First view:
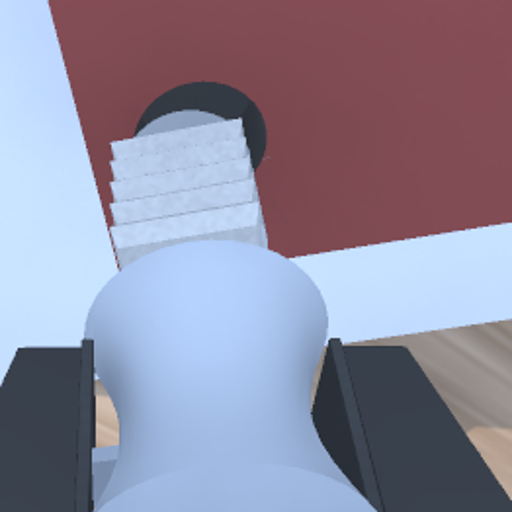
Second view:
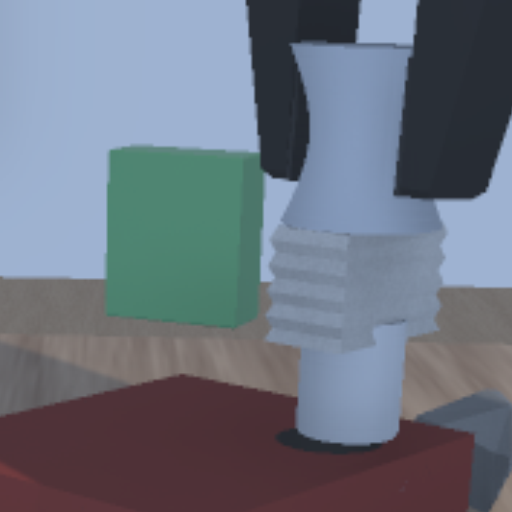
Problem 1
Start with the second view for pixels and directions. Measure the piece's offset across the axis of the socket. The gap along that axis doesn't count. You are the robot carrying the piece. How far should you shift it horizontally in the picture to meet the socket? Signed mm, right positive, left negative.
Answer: -2.7 mm
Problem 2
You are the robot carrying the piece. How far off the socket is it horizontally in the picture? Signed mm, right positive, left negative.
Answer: +2.7 mm
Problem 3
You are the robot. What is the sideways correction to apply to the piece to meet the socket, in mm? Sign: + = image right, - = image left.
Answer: -2.7 mm
